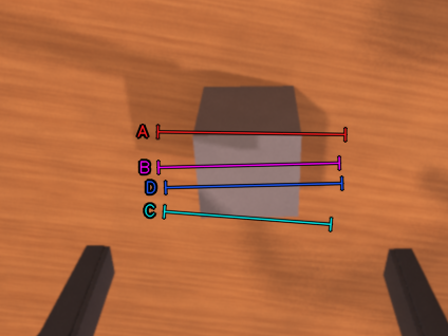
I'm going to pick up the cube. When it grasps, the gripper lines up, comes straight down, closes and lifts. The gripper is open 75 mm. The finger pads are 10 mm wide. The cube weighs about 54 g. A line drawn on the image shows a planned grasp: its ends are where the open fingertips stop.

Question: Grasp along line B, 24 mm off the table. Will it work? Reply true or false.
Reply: true
